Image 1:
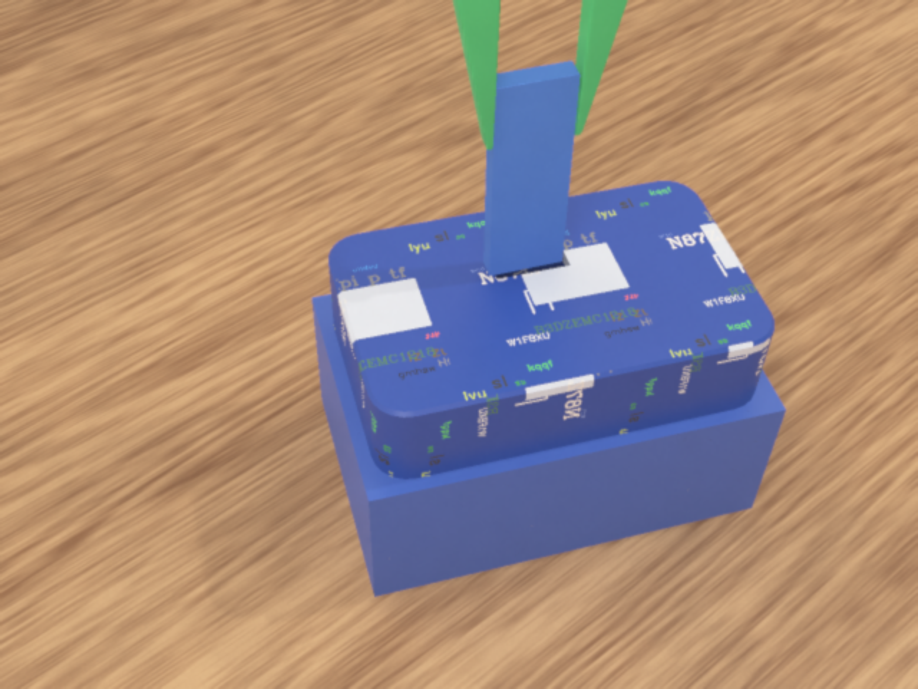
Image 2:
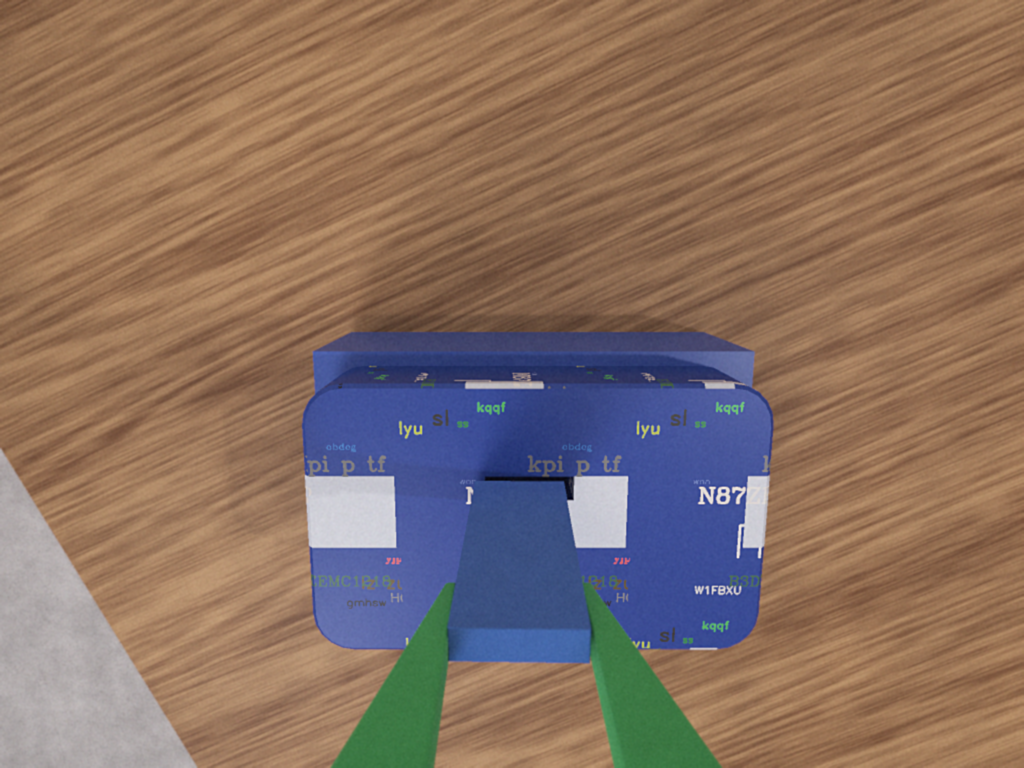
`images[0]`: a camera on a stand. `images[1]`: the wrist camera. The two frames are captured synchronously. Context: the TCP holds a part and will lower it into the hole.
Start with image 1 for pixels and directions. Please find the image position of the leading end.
(522, 262)
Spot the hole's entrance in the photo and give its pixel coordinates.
(530, 264)
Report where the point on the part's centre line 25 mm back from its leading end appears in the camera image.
(526, 203)
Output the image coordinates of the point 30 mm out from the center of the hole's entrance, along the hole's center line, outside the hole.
(537, 193)
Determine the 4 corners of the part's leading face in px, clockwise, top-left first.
(483, 262), (555, 247), (562, 261), (489, 276)
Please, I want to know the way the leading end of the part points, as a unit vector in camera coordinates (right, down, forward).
[0.00, 0.65, 0.76]
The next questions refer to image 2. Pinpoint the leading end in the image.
(519, 492)
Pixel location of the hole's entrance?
(529, 488)
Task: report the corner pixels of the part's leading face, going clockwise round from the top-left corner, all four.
(474, 480), (563, 481), (563, 503), (475, 503)
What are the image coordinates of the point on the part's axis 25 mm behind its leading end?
(519, 530)
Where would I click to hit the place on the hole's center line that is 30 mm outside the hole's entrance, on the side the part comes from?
(534, 531)
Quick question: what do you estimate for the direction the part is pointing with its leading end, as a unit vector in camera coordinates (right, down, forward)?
[0.02, -0.21, 0.98]
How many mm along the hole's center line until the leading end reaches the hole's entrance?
2.2 mm
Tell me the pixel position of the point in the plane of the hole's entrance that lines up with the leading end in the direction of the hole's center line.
(519, 489)
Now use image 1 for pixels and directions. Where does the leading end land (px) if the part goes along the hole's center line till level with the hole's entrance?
(522, 267)
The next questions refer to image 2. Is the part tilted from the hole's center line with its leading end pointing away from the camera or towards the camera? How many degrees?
1° towards
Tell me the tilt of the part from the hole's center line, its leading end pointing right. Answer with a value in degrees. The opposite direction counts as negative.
1
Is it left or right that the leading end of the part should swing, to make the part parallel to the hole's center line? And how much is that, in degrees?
1° left
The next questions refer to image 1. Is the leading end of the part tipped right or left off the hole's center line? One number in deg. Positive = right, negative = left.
1
